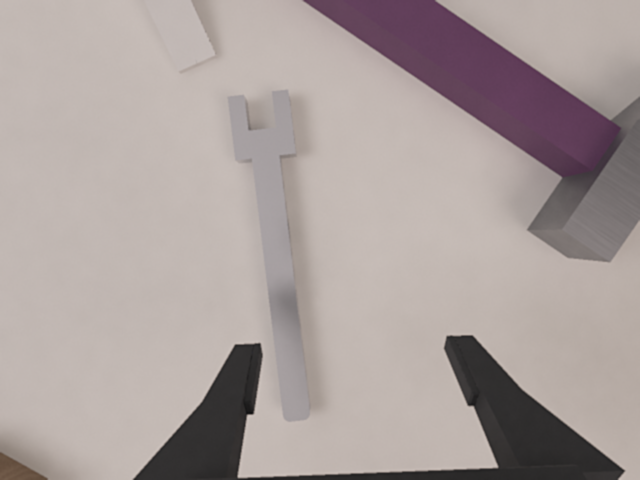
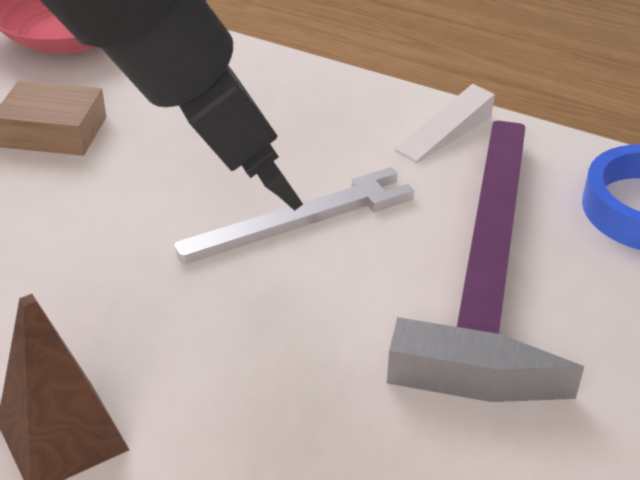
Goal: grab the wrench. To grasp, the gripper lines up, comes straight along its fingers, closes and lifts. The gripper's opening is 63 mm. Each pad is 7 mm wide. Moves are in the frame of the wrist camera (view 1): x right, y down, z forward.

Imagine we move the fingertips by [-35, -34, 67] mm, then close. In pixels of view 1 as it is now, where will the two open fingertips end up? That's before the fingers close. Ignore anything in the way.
[218, 246] and [334, 242]

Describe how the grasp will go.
It's held firmly, and lifts cleanly.
